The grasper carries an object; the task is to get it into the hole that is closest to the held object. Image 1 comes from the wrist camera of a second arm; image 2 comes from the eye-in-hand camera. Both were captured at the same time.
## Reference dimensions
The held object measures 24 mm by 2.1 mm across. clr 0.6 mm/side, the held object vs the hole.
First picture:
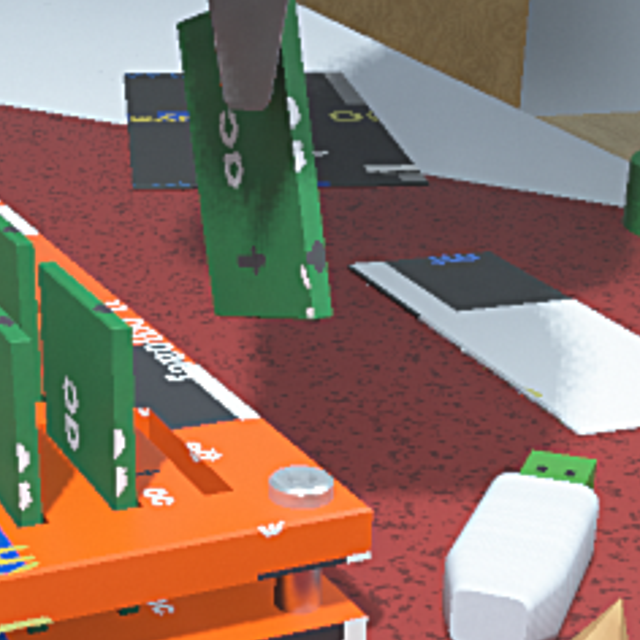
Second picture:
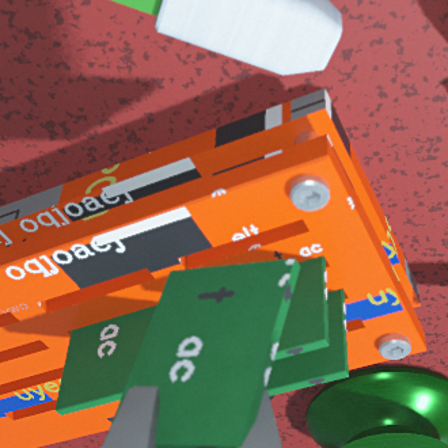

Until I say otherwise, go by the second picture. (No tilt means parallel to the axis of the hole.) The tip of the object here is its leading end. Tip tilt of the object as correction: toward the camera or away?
As correction, the tip should be tilted 9.2° away from the camera.

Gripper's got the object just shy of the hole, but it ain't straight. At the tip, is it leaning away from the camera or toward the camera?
Toward

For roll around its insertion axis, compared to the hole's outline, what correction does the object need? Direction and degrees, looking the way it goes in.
Clockwise 2.2°

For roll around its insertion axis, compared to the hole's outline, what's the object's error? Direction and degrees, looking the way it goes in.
Counterclockwise 2.2°

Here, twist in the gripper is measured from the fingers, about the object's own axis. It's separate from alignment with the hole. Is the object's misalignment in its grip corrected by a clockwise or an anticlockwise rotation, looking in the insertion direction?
Clockwise

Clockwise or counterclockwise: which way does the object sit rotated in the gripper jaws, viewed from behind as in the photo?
Counterclockwise

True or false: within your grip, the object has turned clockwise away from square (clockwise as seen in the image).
False

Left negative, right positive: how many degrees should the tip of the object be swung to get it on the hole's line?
-13.1°

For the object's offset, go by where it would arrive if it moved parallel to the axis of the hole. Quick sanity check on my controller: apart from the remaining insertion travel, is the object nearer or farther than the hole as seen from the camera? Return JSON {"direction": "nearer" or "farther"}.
{"direction": "nearer"}

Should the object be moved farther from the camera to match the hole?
Yes

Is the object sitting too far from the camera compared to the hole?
No

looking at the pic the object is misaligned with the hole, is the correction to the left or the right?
to the right

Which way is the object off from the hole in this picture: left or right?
left

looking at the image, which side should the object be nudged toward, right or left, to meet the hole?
right
